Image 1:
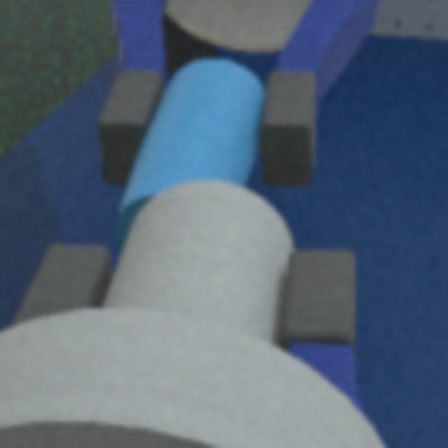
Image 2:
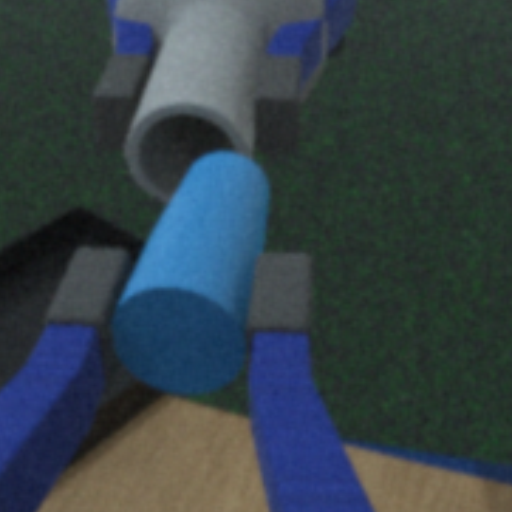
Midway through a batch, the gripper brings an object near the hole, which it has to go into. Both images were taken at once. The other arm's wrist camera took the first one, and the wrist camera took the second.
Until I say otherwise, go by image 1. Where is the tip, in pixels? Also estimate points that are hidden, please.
[164, 238]
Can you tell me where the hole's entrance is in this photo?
[211, 253]
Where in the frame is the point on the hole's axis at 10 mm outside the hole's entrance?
[219, 220]
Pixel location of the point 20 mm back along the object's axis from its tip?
[190, 173]
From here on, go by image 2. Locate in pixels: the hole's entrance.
[187, 158]
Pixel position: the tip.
[227, 189]
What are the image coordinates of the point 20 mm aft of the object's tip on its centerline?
[207, 249]
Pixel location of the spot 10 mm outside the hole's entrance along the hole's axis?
[180, 186]
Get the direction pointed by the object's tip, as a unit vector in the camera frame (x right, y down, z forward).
[0.07, -0.50, 0.86]
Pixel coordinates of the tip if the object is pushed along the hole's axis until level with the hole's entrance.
[231, 167]
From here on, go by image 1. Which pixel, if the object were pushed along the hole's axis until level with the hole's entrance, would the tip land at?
[156, 263]
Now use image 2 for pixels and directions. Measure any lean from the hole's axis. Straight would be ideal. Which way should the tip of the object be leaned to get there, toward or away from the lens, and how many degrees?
Toward the lens, 3°
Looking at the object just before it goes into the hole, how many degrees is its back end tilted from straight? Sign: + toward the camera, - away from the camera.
+3°
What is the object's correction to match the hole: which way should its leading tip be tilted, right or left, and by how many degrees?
Left, 5 degrees
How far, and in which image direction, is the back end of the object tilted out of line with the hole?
5° to the left
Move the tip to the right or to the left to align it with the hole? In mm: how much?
Left, 8.7 mm
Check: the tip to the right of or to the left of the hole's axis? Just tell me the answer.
Right
